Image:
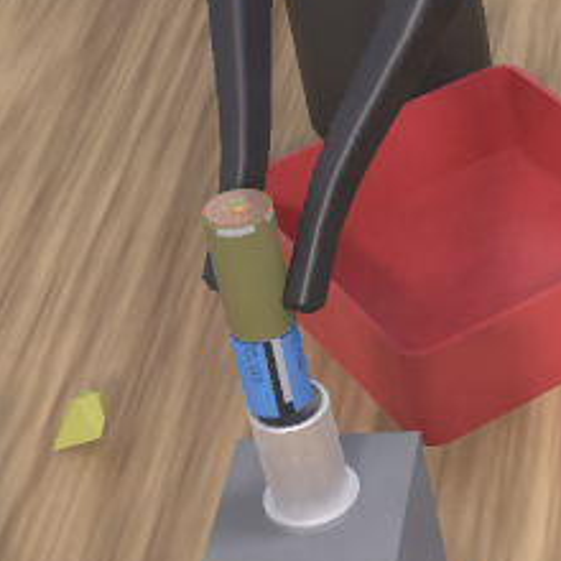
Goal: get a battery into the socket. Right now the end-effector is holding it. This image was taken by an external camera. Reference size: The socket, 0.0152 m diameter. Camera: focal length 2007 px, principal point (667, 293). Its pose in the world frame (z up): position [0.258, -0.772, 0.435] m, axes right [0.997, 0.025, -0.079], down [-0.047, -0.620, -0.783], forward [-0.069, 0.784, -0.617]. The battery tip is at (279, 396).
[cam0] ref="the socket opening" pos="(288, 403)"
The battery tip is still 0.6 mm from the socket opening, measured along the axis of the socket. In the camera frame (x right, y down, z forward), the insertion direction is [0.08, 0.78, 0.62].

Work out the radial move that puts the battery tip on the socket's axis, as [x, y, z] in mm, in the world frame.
[2.0, -1.5, 0.0]
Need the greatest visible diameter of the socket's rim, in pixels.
71 px
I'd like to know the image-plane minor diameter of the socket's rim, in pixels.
44 px
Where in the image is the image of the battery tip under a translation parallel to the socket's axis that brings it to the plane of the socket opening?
(280, 398)
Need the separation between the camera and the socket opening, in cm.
44.1 cm
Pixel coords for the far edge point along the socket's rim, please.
(282, 382)
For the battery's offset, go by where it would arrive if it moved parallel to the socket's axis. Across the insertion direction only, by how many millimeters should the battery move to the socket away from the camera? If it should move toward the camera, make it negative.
-2 mm
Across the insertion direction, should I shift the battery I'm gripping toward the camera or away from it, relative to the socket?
I should shift it toward the camera.
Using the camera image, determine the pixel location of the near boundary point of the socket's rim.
(293, 424)
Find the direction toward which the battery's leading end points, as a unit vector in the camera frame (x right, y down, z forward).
[0.06, 0.79, 0.61]
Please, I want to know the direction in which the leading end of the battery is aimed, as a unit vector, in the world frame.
[-0.02, -0.01, -1.00]
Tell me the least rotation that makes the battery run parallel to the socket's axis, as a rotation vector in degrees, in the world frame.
[1, -1, 0]
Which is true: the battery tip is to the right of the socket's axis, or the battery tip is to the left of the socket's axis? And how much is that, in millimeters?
Left, 1 mm
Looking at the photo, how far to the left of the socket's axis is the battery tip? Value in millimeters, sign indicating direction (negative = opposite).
+1
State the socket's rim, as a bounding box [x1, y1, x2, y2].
[253, 380, 323, 426]
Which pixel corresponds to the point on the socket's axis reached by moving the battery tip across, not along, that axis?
(287, 401)
